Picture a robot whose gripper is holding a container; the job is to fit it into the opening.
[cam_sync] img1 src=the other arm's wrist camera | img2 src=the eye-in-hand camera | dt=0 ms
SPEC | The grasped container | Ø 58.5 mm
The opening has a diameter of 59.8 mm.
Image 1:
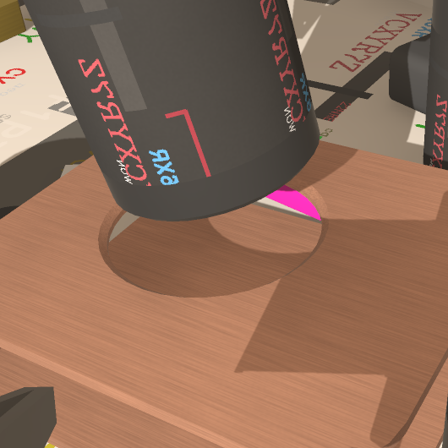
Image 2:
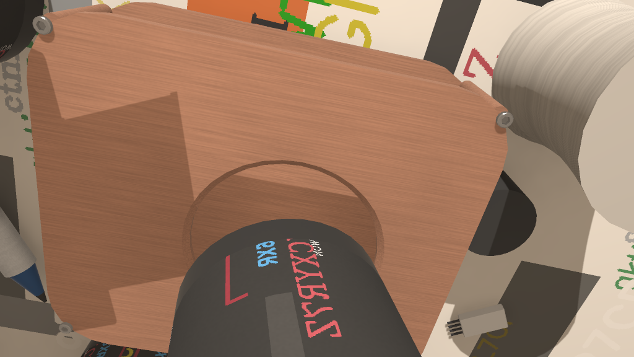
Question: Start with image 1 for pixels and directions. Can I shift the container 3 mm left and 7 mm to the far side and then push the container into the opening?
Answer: Not yet. That move goes the wrong way. Tilt the container's back end 10° right and 3° to the near side, pivoting on its leading end. Shift the container 3 mm left and 7 mm to the near side. Then guide it straight in.
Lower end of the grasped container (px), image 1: (217, 162)
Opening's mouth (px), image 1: (214, 221)
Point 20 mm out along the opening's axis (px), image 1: (205, 159)
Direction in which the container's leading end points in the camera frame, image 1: [0.23, 0.78, 0.58]
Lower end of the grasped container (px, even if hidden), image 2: (281, 302)
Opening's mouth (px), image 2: (283, 252)
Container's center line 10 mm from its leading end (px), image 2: (285, 327)
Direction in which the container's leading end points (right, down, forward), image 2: [-0.18, -0.41, 0.89]
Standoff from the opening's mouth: 15 mm
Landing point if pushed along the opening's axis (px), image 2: (285, 270)
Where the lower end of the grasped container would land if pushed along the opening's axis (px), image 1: (223, 207)
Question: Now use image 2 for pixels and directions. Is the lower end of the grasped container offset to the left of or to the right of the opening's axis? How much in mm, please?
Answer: 1 mm right
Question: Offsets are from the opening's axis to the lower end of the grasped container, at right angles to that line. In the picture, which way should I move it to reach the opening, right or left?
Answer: left
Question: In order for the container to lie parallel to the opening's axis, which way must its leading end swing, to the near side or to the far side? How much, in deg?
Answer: 3° to the near side
